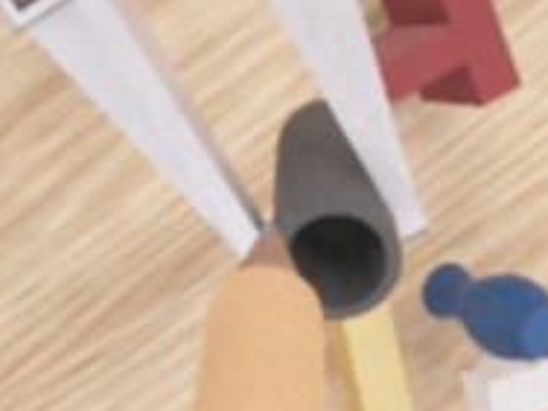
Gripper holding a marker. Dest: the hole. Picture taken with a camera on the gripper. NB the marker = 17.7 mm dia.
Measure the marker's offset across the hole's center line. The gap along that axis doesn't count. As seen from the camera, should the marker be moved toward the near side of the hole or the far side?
far
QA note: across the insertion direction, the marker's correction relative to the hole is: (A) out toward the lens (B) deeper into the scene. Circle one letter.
B
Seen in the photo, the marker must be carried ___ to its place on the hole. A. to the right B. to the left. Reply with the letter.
A
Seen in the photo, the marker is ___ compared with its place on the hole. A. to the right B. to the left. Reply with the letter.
B
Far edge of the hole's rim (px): [335, 308]
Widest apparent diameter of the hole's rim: 104 px
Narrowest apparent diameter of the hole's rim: 95 px
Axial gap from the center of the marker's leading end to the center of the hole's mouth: 3 mm
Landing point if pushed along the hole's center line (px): [270, 219]
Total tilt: 0°
